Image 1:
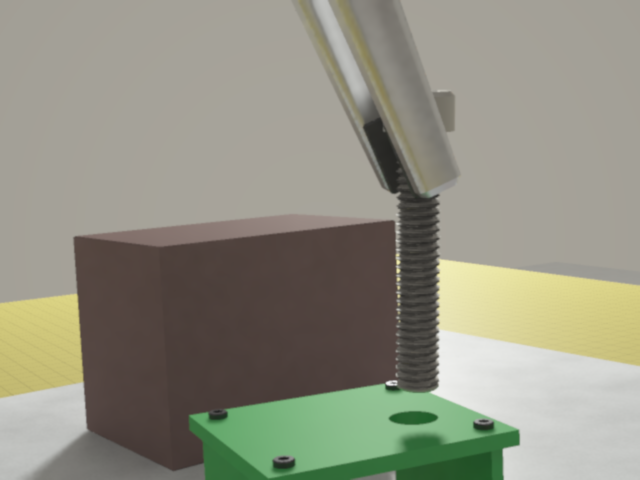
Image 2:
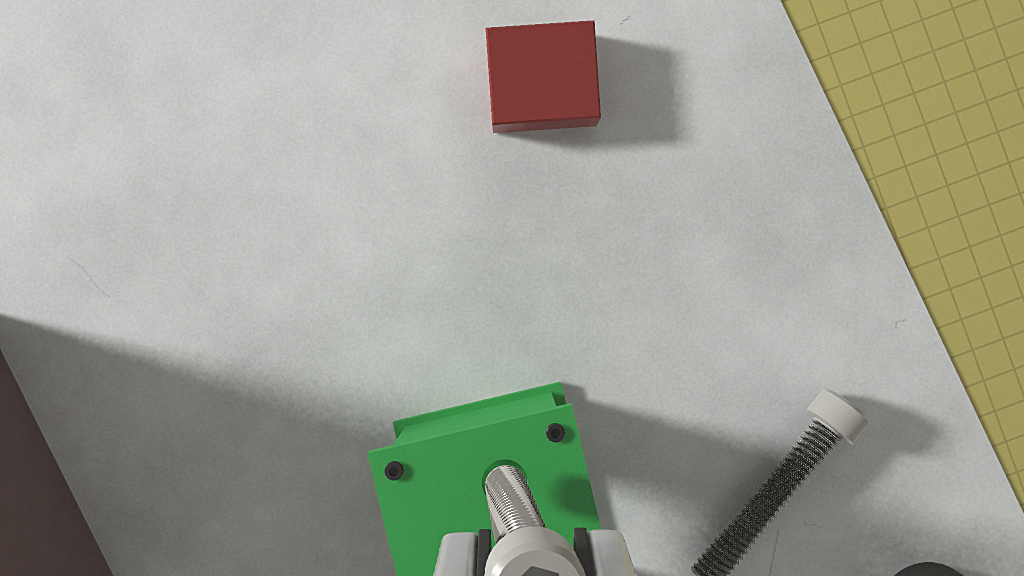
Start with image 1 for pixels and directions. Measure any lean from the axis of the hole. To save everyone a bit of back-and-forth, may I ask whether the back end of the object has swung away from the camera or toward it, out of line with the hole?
Toward
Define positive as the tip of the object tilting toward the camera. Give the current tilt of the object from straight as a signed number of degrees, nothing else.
-4
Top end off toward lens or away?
toward
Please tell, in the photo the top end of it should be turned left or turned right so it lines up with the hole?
left
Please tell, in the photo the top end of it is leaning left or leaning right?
right
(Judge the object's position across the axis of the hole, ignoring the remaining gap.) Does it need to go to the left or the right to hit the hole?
left
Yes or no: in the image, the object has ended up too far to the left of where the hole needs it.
No
